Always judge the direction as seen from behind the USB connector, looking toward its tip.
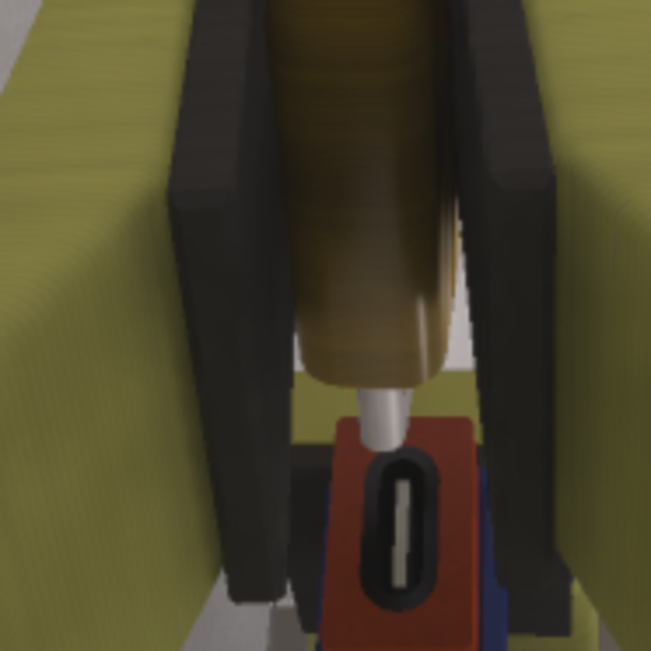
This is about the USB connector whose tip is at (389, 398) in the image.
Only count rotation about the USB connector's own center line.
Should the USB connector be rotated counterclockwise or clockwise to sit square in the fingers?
counterclockwise
